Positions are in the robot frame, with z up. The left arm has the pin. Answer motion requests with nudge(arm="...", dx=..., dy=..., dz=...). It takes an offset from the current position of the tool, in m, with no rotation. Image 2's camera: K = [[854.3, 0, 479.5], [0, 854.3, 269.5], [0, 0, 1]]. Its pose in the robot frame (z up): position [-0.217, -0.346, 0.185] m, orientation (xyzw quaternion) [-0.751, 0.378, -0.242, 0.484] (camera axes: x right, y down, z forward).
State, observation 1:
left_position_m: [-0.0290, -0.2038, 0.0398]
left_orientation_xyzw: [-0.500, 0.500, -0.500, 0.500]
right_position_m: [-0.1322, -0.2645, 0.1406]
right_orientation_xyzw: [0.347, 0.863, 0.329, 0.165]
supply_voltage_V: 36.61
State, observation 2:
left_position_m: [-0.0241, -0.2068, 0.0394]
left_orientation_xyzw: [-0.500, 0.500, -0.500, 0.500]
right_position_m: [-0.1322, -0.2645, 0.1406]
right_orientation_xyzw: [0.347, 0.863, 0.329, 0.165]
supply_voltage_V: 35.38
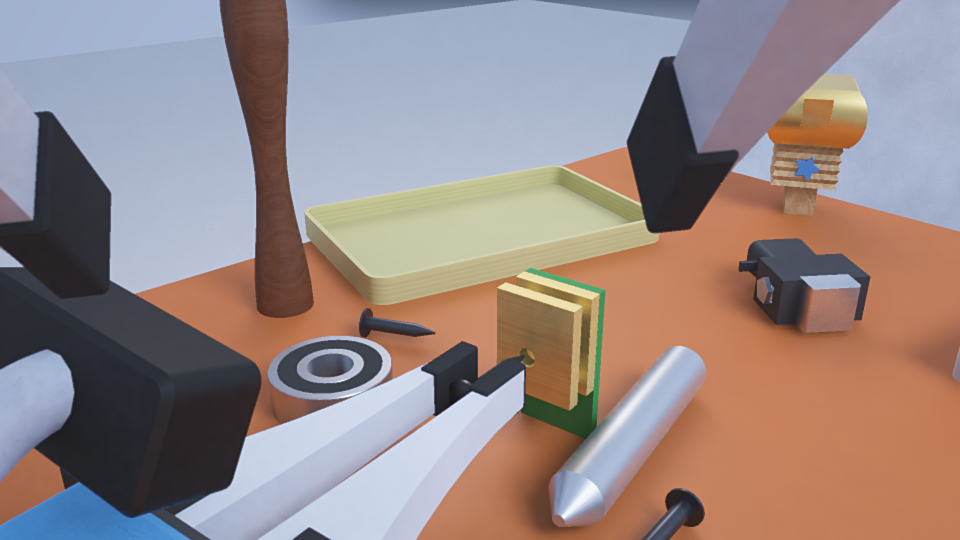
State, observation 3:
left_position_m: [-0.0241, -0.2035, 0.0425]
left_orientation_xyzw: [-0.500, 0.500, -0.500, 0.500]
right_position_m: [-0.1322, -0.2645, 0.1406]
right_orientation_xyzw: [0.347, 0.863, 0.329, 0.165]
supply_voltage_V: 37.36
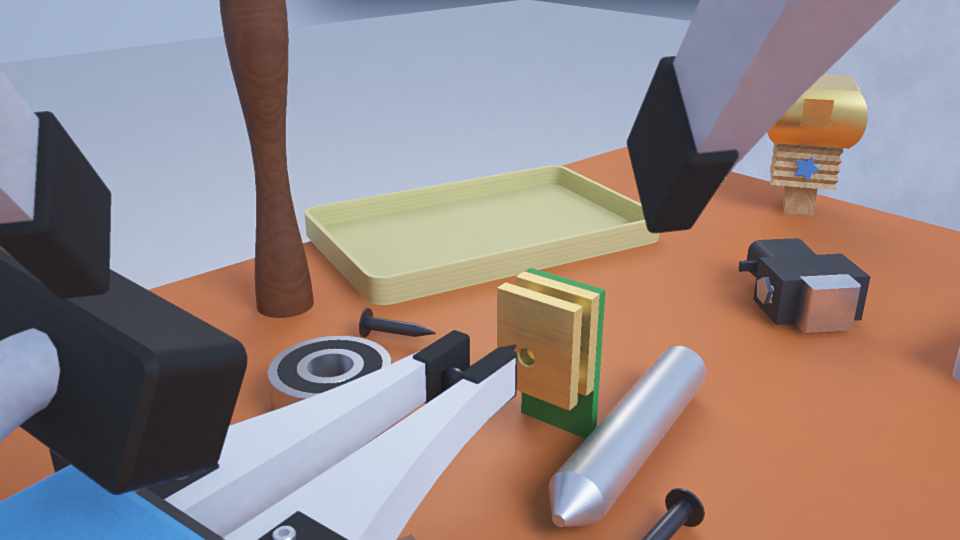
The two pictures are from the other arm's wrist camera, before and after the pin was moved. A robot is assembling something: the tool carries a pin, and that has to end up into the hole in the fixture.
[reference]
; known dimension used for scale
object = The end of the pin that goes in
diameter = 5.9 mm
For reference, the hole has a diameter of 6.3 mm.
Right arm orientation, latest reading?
[0.347, 0.863, 0.329, 0.165]
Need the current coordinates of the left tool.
[-0.0241, -0.2035, 0.0425]
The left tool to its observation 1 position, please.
nudge(arm="left", dx=-0.0049, dy=-0.0003, dz=-0.0027)
